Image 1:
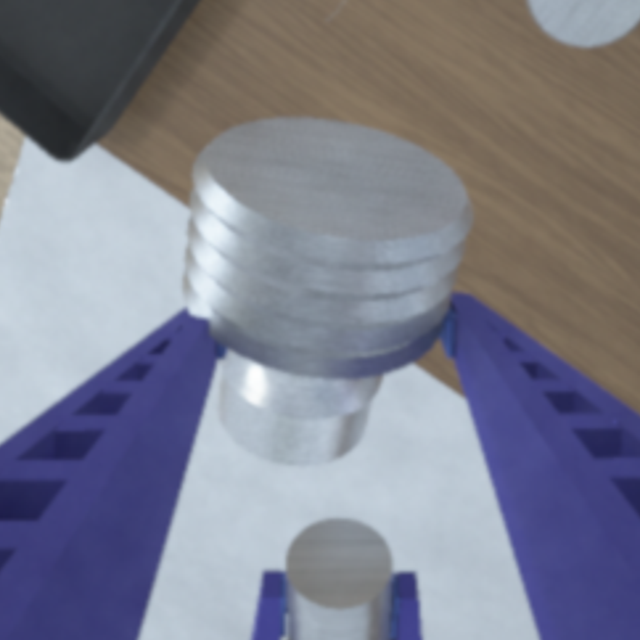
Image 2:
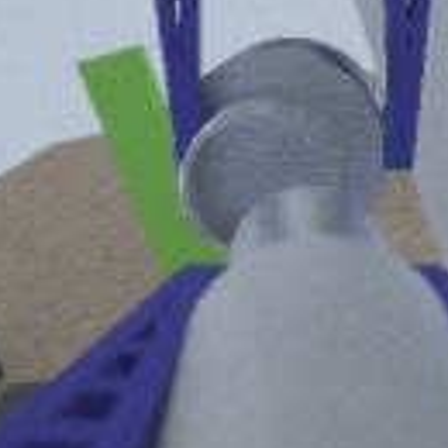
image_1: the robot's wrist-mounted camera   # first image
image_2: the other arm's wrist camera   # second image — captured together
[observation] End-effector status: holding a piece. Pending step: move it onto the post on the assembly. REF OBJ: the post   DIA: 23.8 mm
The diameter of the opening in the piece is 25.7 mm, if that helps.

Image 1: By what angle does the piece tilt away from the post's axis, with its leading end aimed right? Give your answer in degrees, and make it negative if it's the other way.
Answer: -10
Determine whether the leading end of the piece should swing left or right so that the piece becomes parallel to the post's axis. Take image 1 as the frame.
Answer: Right
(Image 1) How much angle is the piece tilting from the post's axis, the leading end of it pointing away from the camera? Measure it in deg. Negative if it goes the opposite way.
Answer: +1
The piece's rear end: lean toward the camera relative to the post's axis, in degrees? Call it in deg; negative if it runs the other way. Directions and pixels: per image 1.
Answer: +1
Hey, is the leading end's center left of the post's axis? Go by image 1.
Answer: Yes
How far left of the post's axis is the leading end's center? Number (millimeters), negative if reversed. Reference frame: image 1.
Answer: +9.0
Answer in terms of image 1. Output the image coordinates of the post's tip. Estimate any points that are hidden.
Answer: (339,560)
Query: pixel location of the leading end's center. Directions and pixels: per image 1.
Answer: (292,409)
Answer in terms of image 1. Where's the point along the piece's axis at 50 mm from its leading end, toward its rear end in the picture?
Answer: (334,183)
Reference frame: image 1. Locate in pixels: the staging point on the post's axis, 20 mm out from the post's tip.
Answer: (338,495)
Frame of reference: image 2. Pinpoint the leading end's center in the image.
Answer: (253,188)
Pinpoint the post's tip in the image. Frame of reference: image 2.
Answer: (308,263)
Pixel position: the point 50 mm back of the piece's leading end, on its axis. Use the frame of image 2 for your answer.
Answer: (293,135)
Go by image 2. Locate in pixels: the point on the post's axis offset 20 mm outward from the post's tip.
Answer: (304,227)
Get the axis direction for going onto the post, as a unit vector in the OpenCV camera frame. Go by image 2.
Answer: [0.03, 0.19, -0.98]
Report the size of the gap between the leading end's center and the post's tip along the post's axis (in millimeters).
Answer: 44.5 mm
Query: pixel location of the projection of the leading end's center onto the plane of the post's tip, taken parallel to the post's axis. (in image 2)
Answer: (247,257)
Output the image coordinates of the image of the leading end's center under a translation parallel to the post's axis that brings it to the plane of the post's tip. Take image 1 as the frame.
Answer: (298,565)
